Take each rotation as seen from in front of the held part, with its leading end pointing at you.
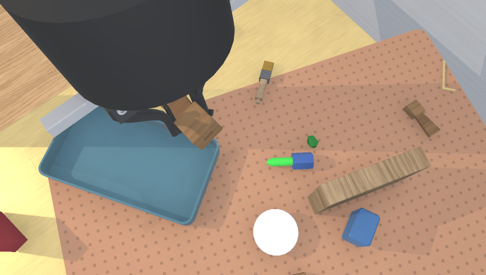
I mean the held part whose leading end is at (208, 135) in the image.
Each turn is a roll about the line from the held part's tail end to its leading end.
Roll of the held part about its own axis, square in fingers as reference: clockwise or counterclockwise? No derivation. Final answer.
Counterclockwise
